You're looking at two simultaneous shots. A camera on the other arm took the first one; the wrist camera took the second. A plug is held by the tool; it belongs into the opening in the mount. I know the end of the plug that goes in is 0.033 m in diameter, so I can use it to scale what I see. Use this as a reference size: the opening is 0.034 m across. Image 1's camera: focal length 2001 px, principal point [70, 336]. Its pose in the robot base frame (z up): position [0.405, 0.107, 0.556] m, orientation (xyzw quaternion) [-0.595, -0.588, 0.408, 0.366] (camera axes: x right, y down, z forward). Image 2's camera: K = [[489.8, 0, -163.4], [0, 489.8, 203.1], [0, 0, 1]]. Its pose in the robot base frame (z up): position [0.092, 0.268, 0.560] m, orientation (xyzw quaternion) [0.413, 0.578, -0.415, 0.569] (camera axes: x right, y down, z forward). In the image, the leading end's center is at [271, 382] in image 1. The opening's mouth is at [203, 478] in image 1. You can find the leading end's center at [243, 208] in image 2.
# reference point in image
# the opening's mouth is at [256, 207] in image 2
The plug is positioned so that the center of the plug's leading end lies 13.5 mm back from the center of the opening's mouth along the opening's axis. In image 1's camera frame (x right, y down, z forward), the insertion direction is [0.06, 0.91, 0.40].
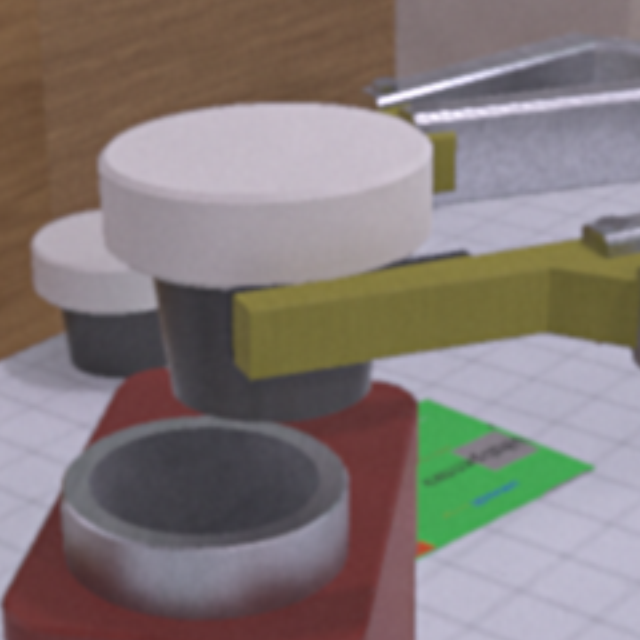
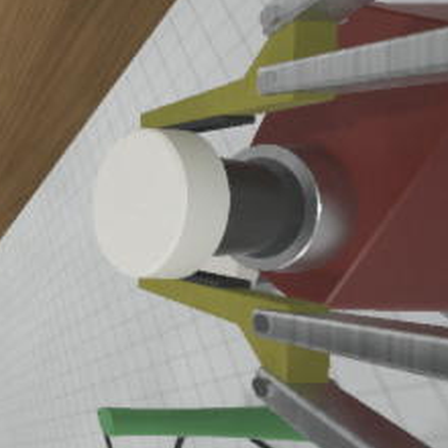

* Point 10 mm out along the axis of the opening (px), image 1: [201, 417]
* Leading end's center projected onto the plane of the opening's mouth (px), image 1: [272, 465]
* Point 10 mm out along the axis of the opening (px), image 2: [227, 207]
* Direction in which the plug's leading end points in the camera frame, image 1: [0.07, 0.93, 0.36]
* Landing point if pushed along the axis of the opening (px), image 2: [286, 208]
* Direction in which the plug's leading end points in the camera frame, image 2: [1.00, 0.05, 0.01]
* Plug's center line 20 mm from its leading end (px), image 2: [180, 205]
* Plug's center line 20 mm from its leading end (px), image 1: [267, 252]
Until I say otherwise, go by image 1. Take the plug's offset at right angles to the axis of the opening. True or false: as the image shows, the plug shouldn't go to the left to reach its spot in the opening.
False
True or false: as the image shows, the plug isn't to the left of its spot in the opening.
True
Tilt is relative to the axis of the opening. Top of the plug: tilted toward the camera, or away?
Away
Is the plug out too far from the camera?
Yes
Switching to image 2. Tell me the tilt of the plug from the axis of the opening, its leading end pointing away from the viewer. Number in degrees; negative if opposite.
0.1
